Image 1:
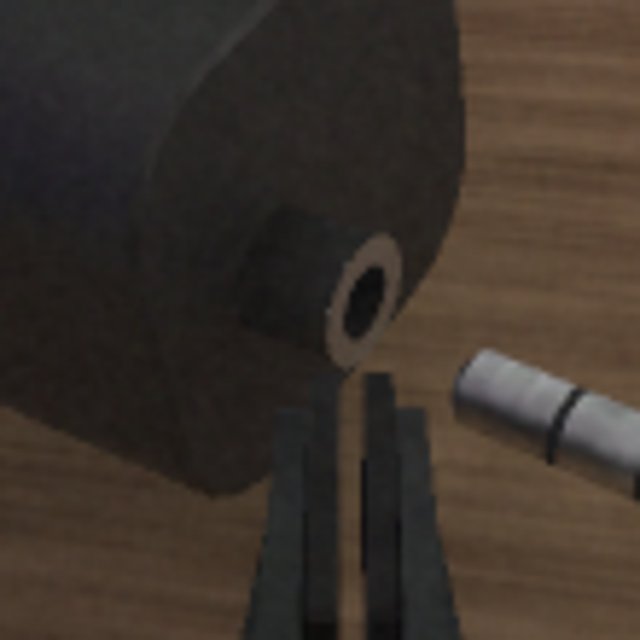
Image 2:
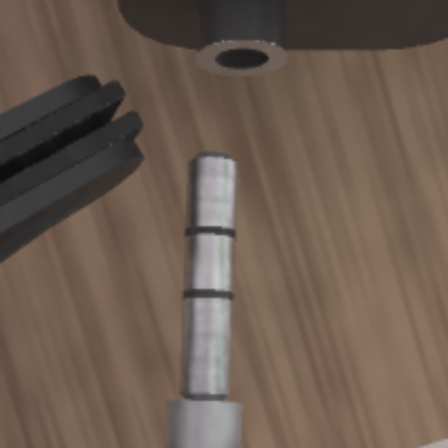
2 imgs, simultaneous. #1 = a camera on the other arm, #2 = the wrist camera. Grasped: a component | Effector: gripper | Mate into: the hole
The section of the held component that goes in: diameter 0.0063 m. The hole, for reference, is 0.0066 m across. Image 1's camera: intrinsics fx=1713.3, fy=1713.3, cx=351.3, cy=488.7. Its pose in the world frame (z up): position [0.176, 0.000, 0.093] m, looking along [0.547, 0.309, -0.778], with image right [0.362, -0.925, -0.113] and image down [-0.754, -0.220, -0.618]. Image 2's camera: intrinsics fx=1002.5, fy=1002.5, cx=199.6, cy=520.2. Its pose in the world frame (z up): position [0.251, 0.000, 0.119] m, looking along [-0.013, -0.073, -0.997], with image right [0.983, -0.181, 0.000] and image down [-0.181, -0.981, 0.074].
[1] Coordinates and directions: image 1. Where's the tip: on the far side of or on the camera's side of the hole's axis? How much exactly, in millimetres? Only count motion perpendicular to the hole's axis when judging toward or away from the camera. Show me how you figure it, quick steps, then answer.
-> Image 1: tip at (464, 383), hole at (364, 302)
Image 2: tip at (213, 156), hole at (241, 58)
Let g be the gap along the axis, d the offset away from image 1's camera, and s the offset downward in image 1
s ≈ 3.3 mm
In image 1 it looks 9.6 mm out along the axis: 0.9 g + 0.43 d - 0.01 s = 9.6
In image 2 it looks -3.5 mm across the axis (right is positive): 0.58 d - 0.82 s = -3.5
Solving: g = 11.4 mm, d = -1.4 mm
Answer: 1.4 mm to the camera's side
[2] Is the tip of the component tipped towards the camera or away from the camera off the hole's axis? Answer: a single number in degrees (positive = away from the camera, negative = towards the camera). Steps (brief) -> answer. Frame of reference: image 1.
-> Tip at (464, 383)
10 mm back along its center line: (576, 430)
If it were straight, that would be at (578, 426)
The difference has a component of 0.5 px towards the camera
At about 3.98 px/mm, that's 0.5 / 3.98 = 0.1 mm
Its back end leans asin(0.1 / 10) = 1° that way, so its tip points away from the camera
Answer: 1
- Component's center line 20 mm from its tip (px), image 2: (207, 321)
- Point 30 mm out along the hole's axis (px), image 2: (241, 309)
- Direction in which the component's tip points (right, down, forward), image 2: [0.04, -1.00, -0.09]
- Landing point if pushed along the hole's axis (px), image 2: (213, 61)
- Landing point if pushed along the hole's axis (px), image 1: (343, 338)
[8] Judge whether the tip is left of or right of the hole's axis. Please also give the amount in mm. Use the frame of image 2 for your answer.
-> 3.5 mm left
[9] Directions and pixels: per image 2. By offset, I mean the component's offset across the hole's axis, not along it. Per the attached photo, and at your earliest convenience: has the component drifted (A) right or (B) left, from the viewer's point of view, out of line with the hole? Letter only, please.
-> B
